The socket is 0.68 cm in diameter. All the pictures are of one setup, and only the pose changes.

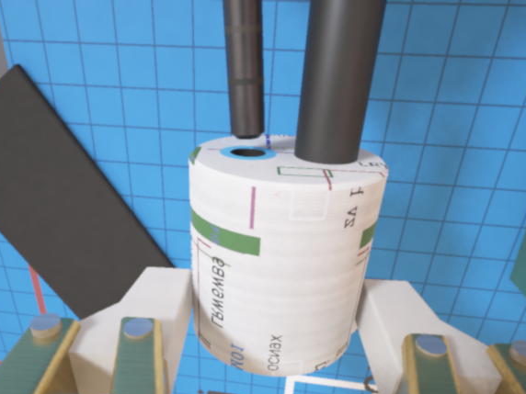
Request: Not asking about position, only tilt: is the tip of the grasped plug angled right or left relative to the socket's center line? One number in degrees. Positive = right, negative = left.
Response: 5
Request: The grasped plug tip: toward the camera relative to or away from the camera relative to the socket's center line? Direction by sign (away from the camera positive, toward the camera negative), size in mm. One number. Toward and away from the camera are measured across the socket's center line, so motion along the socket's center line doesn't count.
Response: 0.0
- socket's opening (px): (248, 152)
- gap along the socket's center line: 2.9 mm

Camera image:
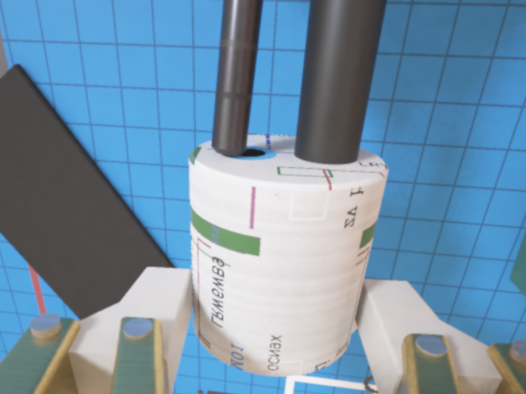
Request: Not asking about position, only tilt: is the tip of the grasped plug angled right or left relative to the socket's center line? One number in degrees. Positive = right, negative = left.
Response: -4
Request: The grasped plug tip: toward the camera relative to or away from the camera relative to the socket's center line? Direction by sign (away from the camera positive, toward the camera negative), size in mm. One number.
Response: -3.3
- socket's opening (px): (248, 152)
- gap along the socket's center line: 0.5 mm

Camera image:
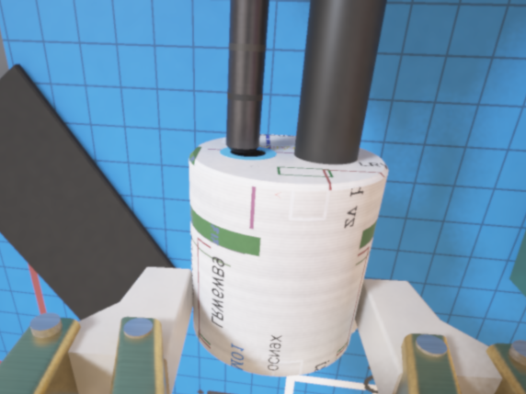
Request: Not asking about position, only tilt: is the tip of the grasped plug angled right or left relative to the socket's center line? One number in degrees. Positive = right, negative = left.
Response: -1
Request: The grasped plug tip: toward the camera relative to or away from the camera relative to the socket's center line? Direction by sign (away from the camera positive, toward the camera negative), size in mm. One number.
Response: 0.7
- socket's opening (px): (248, 152)
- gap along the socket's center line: 0.2 mm

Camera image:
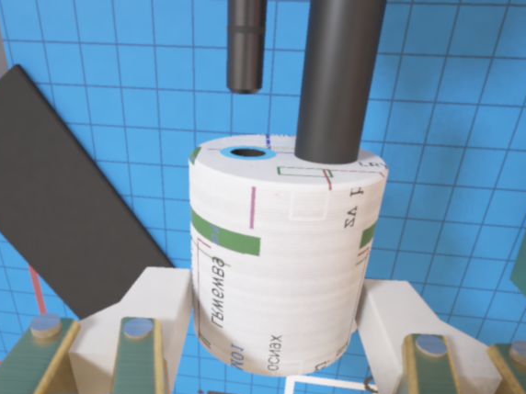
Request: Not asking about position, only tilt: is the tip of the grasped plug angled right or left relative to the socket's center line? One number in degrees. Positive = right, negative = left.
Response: 0
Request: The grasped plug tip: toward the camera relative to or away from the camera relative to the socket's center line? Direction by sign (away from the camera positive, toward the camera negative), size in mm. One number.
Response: 0.2
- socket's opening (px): (248, 152)
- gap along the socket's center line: 10.3 mm

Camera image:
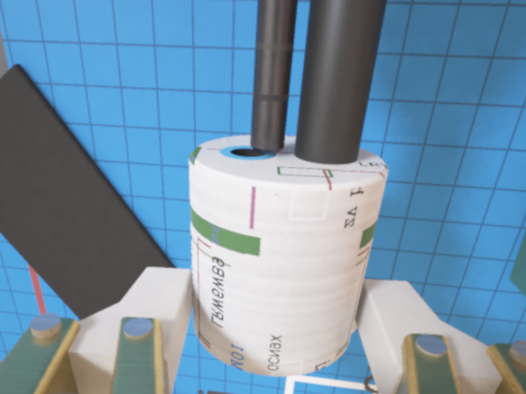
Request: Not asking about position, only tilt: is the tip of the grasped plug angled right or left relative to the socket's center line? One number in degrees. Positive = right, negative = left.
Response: 0
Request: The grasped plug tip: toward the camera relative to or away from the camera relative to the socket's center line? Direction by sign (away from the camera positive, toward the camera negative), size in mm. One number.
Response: -0.2
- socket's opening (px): (248, 152)
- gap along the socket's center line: 0.6 mm
